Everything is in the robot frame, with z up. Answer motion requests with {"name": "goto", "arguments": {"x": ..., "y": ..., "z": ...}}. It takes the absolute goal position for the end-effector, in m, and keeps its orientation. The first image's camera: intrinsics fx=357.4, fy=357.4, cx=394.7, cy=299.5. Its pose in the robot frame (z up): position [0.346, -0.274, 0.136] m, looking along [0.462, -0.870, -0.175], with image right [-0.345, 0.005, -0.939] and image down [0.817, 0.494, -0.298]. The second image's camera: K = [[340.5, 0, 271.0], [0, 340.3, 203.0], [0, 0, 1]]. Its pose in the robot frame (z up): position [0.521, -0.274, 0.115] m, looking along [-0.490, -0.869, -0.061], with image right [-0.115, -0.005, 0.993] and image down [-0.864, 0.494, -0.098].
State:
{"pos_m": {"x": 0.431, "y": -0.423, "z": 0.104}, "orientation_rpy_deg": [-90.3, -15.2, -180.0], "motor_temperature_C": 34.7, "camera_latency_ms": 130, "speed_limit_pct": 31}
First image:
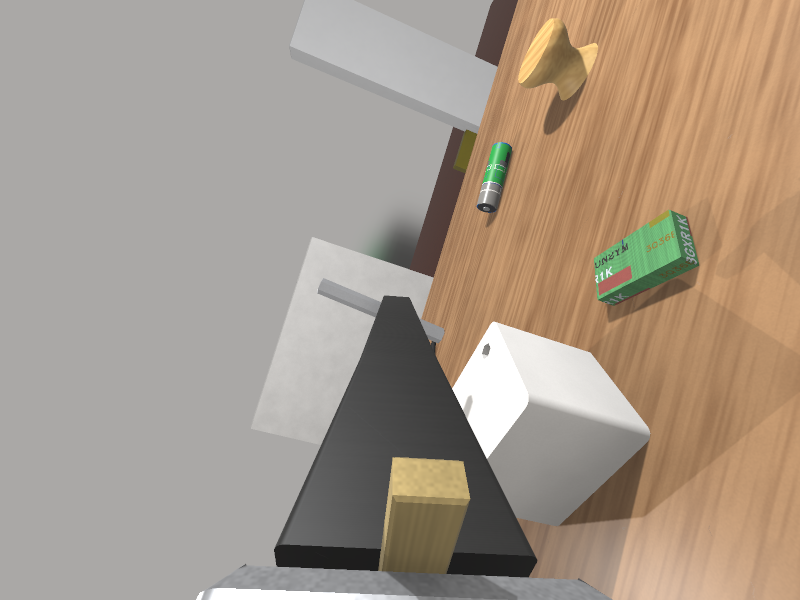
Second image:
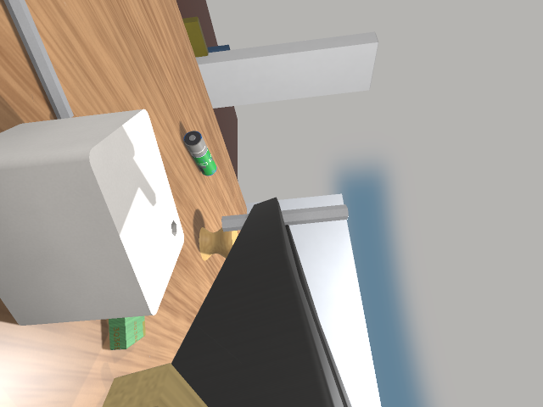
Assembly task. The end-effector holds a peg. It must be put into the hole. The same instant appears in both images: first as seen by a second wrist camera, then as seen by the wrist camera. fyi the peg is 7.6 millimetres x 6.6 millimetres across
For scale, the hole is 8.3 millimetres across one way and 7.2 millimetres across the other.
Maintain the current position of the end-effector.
{"name": "goto", "arguments": {"x": 0.431, "y": -0.423, "z": 0.104}}
